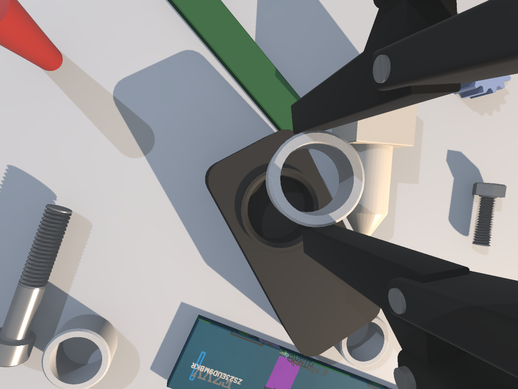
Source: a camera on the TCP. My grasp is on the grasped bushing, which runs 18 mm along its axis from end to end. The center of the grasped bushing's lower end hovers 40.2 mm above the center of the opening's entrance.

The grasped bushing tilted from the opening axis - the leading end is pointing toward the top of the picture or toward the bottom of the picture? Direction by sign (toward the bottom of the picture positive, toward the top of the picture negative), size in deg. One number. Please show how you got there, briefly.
Leading end at (307, 180)
10 mm back along its center line: (312, 179)
If it were straight, that would be at (317, 180)
The difference has a component of 0.2 px toward the top of the picture
At about 3.02 px/mm, that's 0.2 / 3.02 = 0.1 mm
Its tail end leans asin(0.1 / 10) = 1° that way, so its leading end points toward the bottom of the picture
So: 1
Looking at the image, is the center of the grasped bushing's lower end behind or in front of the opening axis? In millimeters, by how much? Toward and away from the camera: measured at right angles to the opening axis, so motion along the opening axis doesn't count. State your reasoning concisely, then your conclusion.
Leading end at (307, 180), opening at (282, 209)
Gap along the axis ≈ 40.2 mm
Pushed straight in, it lands at (279, 178)
Its miss has a component of 10.0 px toward the viewer
Scale that way ≈ 2.05 px/mm
Offset = 10.0 / 2.05 = 4.9 mm
So: 4.9 mm in front
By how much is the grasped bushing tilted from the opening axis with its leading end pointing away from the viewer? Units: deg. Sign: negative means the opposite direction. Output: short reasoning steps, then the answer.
If it were straight, the grasped bushing would be seen about 19° from end-on
It's seen about 9° from end-on
Its tail end leans 19 - 9 = 10° toward the viewer, so its leading end points away from the viewer
So: 10
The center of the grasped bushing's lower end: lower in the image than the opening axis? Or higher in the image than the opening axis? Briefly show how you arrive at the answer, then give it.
Leading end at (307, 180), opening at (282, 209)
Gap along the axis ≈ 40.2 mm
Pushed straight in, it lands at (279, 178)
Its miss has a component of 29.7 px toward the top of the picture
Scale that way ≈ 2.12 px/mm
Offset = 29.7 / 2.12 = 14.0 mm
So: higher
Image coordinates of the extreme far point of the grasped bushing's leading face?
(347, 189)
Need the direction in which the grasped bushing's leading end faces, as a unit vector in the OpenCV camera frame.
[-0.03, -0.02, 1.00]
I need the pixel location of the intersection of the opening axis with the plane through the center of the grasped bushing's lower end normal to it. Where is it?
(311, 220)
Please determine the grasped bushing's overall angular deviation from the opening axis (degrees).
10
